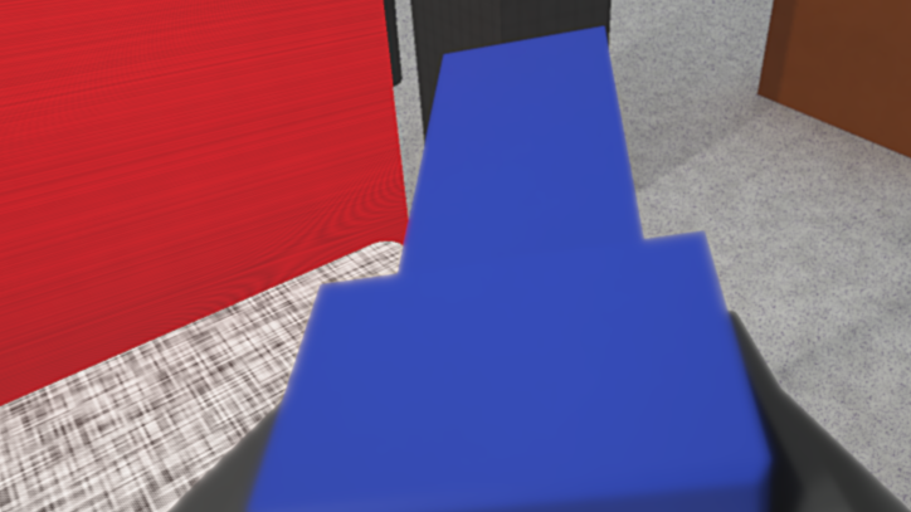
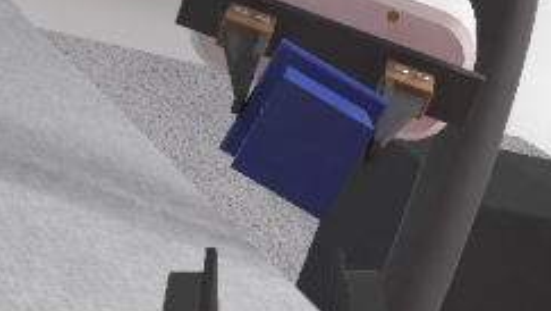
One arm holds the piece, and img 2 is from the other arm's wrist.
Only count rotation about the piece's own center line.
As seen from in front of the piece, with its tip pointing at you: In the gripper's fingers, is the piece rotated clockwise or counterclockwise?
clockwise
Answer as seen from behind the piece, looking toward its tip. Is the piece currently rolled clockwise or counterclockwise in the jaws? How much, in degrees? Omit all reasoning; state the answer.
10° counterclockwise
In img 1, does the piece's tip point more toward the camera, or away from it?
away
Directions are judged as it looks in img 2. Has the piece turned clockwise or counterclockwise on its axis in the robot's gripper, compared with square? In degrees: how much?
10° clockwise
